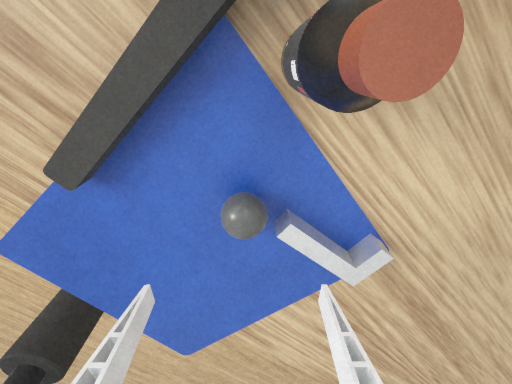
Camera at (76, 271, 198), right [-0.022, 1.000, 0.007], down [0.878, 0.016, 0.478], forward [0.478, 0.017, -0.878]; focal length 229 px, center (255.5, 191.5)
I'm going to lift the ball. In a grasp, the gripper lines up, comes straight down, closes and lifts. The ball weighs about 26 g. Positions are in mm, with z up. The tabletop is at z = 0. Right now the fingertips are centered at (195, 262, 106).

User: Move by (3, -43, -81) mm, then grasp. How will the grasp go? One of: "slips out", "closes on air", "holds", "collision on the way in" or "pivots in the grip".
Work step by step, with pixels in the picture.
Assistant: Open fingertips: (140, 217) and (250, 218)
Their height above the table: 25 mm
Way in: a finger hits the ball at (250, 229).
Answer: collision on the way in

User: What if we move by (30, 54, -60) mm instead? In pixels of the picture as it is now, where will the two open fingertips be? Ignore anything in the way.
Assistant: (246, 258) and (358, 258)

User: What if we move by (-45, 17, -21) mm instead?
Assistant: (181, 211) and (351, 211)
